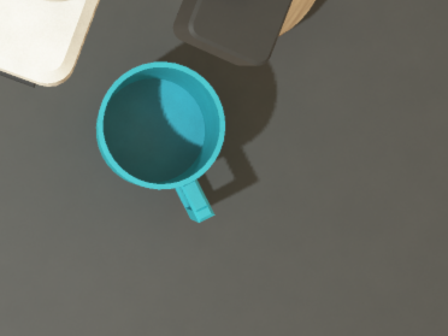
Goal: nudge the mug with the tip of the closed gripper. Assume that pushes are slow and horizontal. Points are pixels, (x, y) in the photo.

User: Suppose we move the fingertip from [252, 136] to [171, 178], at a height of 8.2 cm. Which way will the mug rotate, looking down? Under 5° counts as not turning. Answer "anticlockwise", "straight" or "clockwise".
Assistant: clockwise
